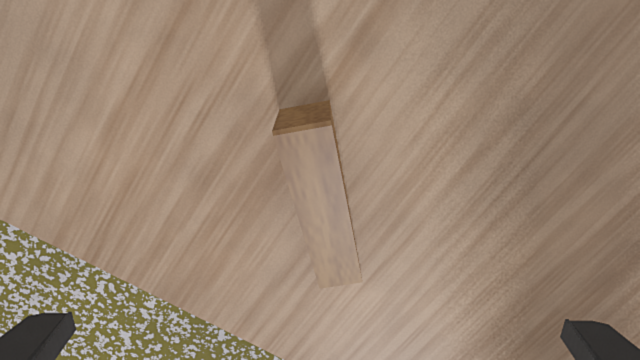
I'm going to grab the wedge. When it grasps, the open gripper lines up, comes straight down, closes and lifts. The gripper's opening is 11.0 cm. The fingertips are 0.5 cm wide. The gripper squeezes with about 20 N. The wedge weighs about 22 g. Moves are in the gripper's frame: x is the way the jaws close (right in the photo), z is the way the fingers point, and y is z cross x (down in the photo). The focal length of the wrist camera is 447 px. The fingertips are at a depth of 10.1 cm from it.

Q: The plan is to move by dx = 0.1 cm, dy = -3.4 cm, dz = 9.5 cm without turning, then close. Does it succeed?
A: No

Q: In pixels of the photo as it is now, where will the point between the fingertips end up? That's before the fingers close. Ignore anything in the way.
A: (323, 84)
